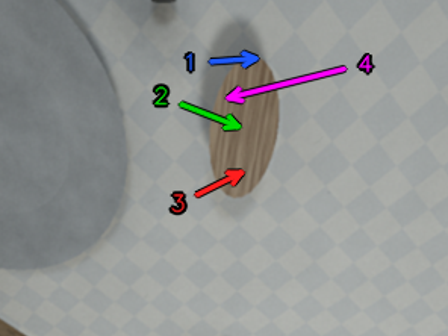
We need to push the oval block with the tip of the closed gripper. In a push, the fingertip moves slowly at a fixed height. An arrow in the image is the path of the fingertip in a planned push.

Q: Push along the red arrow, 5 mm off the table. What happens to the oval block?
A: It slides, and turns counterclockwise by about 25° (seen from above).
